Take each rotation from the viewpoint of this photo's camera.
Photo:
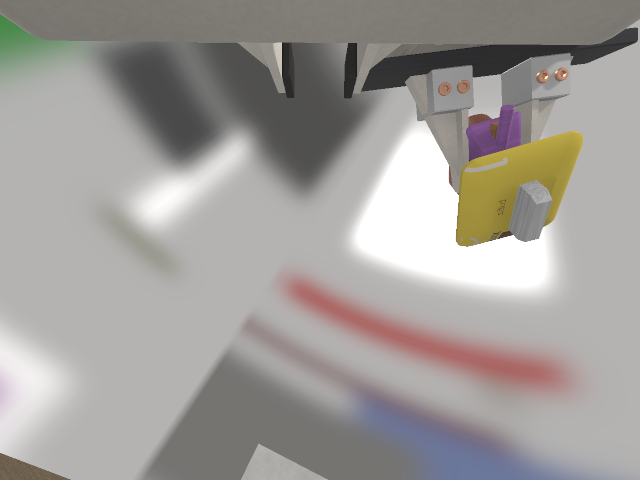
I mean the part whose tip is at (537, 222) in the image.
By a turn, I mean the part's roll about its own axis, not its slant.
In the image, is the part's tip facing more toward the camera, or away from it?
Toward
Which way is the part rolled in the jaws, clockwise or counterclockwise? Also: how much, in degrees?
Counterclockwise, 10°
